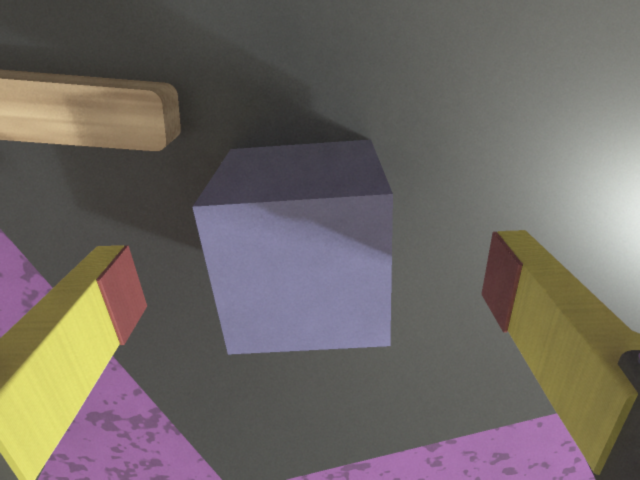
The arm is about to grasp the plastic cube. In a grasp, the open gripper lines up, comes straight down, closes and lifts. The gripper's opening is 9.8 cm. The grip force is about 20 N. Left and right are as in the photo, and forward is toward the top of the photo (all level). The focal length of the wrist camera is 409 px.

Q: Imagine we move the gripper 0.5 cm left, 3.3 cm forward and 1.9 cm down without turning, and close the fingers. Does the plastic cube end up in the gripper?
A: No.

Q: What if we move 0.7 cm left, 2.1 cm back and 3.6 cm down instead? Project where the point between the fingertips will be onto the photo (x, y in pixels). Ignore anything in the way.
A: [293, 264]

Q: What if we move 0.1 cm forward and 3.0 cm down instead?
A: [312, 220]

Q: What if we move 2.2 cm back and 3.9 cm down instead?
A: [313, 262]
